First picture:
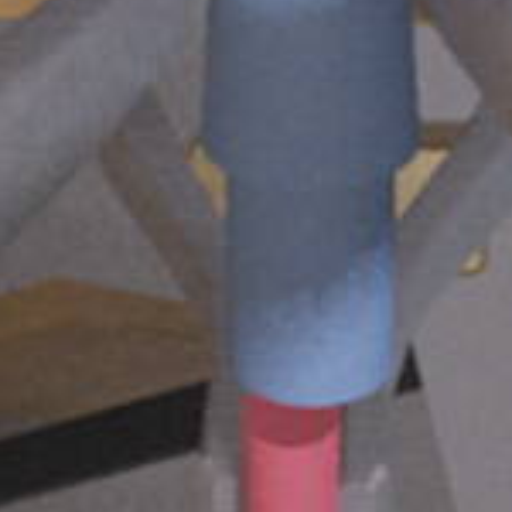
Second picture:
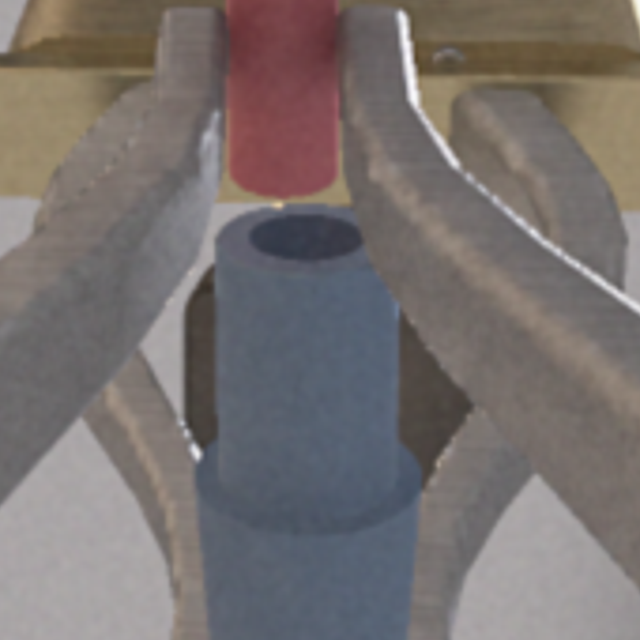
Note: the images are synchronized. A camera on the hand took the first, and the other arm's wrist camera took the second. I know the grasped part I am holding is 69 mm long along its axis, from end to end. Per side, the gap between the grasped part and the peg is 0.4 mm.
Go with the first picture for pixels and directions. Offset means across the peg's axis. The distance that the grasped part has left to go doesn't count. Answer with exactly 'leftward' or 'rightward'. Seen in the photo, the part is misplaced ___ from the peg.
rightward
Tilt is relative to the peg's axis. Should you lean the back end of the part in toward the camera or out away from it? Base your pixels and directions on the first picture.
toward
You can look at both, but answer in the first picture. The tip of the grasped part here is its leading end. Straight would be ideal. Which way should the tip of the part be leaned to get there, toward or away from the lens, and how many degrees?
Away from the lens, 8.2°
